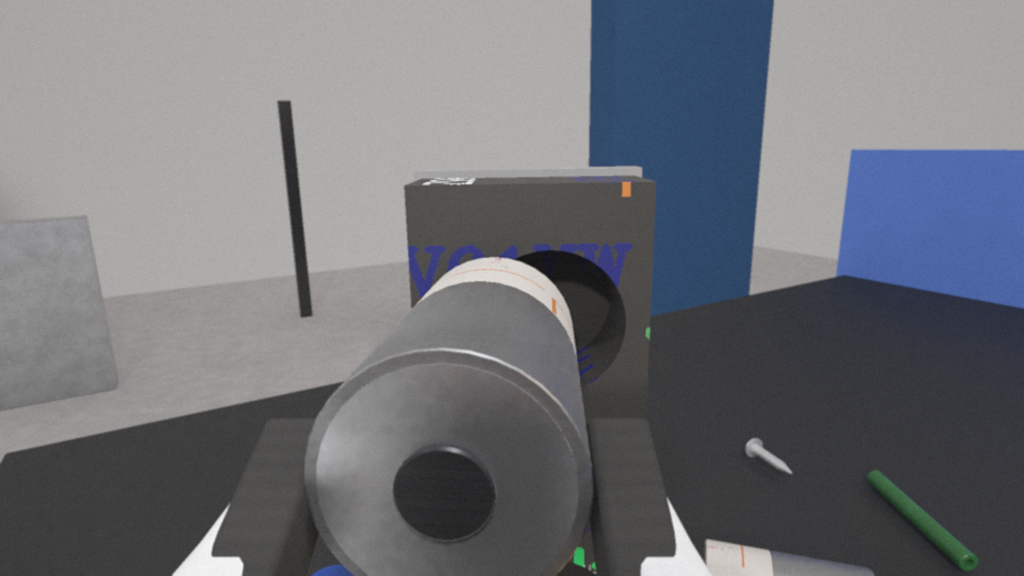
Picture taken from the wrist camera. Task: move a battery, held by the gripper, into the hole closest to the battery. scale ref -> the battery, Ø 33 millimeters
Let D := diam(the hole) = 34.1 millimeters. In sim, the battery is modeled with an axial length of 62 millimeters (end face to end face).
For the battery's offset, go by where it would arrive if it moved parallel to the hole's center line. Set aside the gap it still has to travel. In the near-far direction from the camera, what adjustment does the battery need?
Move it farther from the camera.

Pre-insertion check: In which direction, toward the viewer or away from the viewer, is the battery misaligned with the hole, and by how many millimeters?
Toward the viewer, 0.8 mm

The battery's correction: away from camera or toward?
Away from the camera.

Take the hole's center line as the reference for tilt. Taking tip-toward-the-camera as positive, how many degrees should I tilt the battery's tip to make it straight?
2 degrees

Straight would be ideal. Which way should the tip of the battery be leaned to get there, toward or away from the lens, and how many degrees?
Toward the lens, 2°

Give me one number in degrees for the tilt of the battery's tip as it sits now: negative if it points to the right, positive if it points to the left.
-3°

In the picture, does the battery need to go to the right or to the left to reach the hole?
It needs to go to the right.
